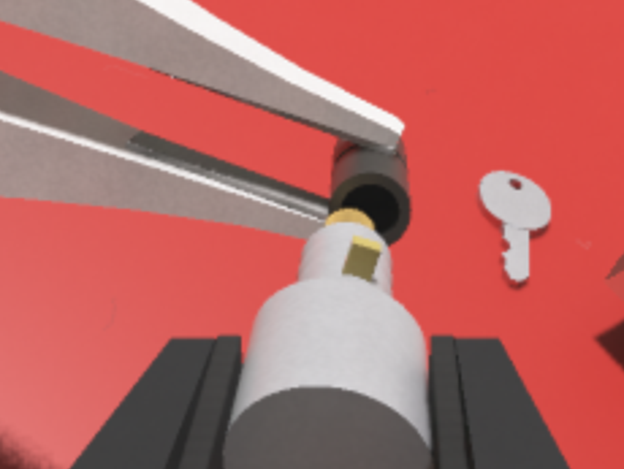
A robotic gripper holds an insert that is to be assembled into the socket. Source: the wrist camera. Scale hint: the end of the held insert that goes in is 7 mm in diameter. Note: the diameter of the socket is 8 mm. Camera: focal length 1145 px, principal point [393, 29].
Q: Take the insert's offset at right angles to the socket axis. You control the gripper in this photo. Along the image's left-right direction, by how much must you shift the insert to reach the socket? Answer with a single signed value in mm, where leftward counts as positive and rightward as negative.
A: -2.8 mm
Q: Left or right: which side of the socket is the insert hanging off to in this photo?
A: left
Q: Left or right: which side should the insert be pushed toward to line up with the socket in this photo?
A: right
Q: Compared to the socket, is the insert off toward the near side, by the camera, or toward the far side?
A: Toward the far side, 2.3 mm.
